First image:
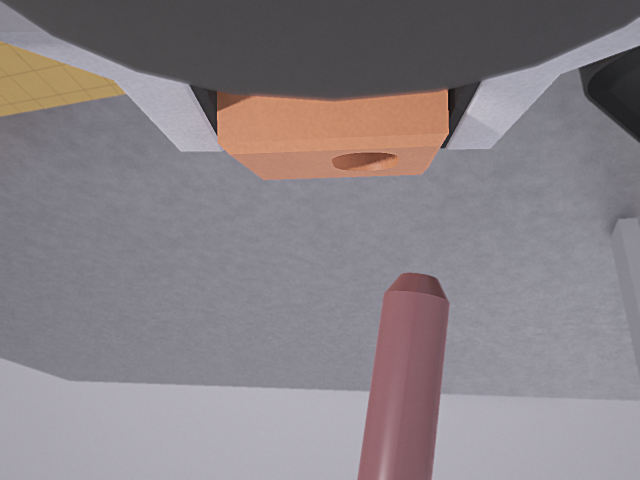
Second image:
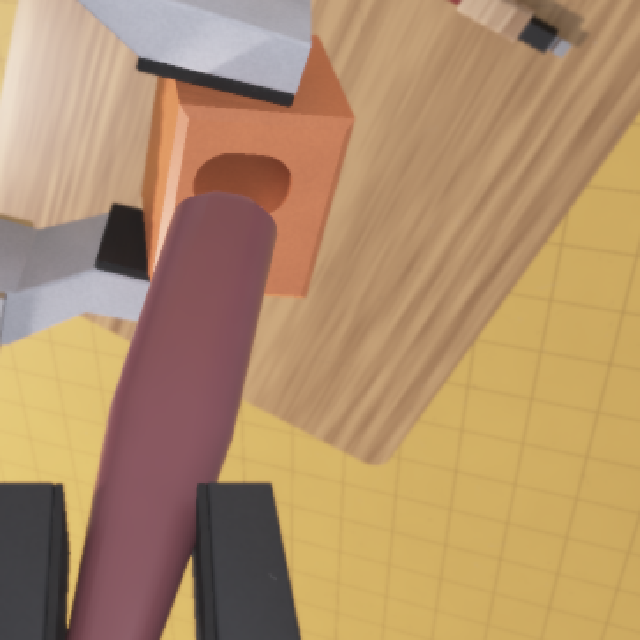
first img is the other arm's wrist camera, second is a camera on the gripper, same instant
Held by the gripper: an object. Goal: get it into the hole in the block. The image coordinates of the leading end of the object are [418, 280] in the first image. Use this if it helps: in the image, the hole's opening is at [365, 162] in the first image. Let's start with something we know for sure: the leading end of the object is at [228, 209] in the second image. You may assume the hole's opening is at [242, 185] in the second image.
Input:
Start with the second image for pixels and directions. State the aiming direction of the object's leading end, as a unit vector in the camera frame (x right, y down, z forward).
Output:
[0.24, -0.71, 0.66]
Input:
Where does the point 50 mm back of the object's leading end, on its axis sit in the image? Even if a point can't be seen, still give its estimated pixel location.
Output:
[158, 467]
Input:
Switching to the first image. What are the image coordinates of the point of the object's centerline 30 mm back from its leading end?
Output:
[396, 460]
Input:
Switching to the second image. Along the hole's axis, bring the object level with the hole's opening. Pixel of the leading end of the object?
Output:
[213, 137]
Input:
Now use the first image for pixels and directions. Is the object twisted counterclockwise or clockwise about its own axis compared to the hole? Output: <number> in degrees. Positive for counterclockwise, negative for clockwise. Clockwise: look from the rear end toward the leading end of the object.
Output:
6
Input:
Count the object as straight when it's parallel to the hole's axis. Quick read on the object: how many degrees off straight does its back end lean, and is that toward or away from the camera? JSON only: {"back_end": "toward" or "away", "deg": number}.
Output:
{"back_end": "toward", "deg": 16}
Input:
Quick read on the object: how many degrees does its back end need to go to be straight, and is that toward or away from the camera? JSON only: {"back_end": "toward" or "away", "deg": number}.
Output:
{"back_end": "away", "deg": 16}
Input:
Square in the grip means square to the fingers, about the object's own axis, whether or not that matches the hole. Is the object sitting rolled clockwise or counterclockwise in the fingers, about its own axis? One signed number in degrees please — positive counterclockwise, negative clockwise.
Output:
0
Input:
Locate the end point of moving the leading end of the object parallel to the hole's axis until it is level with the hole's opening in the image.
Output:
[415, 153]
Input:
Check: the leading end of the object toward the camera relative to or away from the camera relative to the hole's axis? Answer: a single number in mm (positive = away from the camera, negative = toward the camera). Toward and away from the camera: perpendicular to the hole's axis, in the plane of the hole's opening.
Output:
-6.5
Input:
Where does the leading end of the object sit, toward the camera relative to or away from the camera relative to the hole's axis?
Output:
toward
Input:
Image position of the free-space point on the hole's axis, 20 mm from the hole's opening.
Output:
[367, 264]
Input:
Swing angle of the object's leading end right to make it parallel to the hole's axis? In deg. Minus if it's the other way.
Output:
-9
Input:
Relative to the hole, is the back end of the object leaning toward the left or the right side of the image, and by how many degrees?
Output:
Toward the left side, 9 degrees
